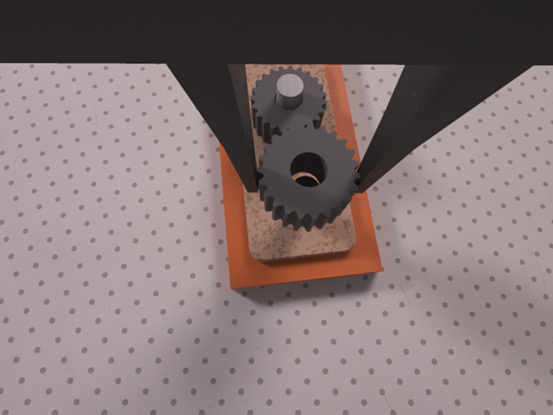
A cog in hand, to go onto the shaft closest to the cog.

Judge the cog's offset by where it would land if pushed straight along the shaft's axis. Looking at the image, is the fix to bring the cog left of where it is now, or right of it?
The fix is to bring it right.
